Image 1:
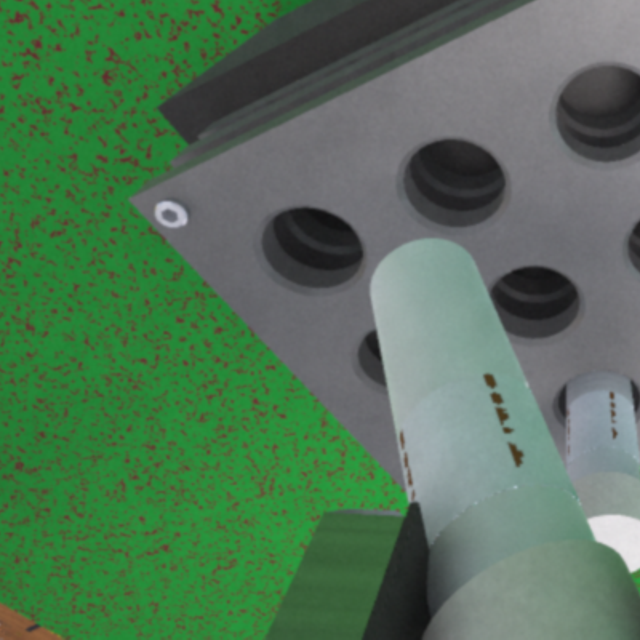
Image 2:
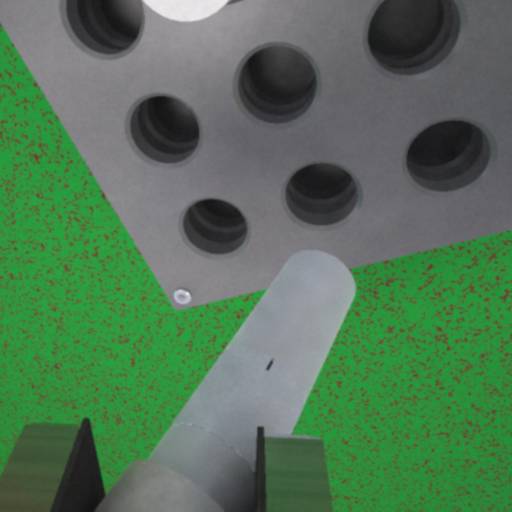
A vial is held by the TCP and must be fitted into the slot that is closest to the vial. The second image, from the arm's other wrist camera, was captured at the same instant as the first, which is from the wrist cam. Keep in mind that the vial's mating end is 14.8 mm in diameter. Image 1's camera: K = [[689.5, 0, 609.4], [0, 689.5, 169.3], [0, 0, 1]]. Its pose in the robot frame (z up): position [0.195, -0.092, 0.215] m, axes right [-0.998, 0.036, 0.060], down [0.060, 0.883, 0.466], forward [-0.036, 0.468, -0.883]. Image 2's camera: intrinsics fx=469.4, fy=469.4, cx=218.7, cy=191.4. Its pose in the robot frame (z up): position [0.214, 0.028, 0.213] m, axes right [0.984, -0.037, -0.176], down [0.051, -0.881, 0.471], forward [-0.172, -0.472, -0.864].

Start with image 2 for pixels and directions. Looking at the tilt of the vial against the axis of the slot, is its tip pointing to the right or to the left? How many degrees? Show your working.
Tip at (320, 278)
30 mm back along its center line: (257, 387)
If it were straight, that would be at (323, 404)
The difference has a component of 66.5 px to the left
At about 6.62 px/mm, that's 66.5 / 6.62 = 10.0 mm
Its tail end leans asin(10.0 / 30) = 19° that way, so its tip points to the right
So: 19° right
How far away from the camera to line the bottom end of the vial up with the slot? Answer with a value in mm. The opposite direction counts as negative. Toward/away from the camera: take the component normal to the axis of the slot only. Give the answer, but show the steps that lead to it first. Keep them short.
Image 2: tip at (320, 278), slot at (321, 197)
Image 1: tip at (424, 280), slot at (454, 187)
Let g be the gap along the axis, d the offset away from image 2's camera, and s the offset to the right in image 2
s ≈ -0.5 mm
In image 2 it looks 16.5 mm out along the axis: 0.48 g + 0.88 d = 16.5
In image 1 it looks 13.8 mm out along the axis: 0.51 g - 0.77 d + 0.38 s = 13.8
Solving: g = 30.6 mm, d = 2.1 mm
So: -2.1
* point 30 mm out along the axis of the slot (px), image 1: (425, 289)
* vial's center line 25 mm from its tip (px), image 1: (461, 401)
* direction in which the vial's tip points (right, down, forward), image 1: [-0.39, -0.41, 0.82]
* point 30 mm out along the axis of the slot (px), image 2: (322, 268)
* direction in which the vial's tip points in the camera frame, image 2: [0.50, -0.43, 0.75]
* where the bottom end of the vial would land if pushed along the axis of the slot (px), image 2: (319, 204)
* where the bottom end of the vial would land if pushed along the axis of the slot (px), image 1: (454, 177)
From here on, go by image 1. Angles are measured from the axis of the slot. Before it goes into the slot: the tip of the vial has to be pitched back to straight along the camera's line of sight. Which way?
Toward the lens
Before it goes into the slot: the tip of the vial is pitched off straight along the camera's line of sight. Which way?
Away from the lens
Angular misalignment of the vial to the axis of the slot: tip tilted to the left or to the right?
left
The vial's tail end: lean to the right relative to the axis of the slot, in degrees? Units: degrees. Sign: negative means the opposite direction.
+18
